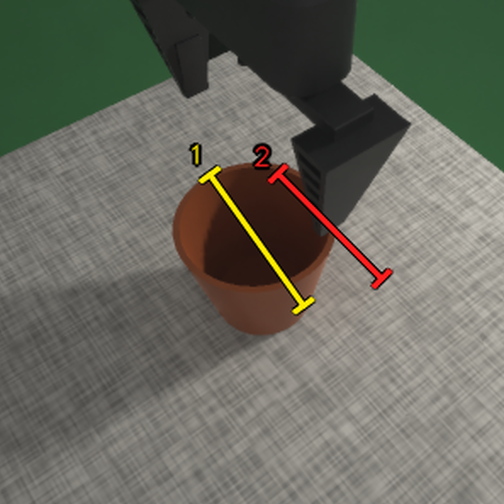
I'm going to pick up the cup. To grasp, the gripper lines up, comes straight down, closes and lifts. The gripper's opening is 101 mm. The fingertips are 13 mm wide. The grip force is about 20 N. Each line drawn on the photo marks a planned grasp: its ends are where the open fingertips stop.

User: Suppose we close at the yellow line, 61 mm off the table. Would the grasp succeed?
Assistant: Yes
